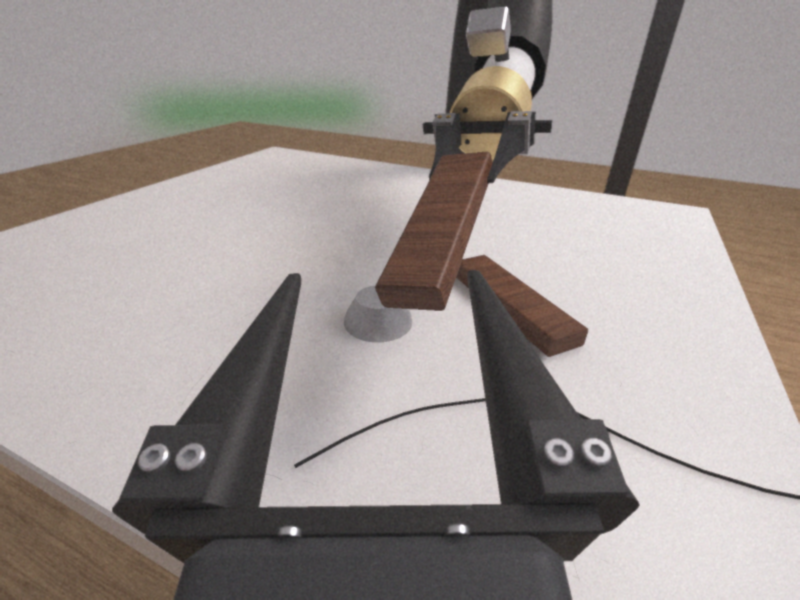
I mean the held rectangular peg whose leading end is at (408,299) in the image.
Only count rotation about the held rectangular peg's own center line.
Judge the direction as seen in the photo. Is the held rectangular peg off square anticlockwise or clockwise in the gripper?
anticlockwise
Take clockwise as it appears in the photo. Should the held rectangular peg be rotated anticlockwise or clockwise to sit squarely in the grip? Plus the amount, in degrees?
6 deg clockwise
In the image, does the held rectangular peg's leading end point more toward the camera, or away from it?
toward
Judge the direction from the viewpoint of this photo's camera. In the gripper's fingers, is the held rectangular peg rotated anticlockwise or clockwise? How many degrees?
6 deg anticlockwise
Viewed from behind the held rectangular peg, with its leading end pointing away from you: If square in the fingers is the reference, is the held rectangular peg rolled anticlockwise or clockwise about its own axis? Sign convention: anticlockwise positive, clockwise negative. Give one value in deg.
-6
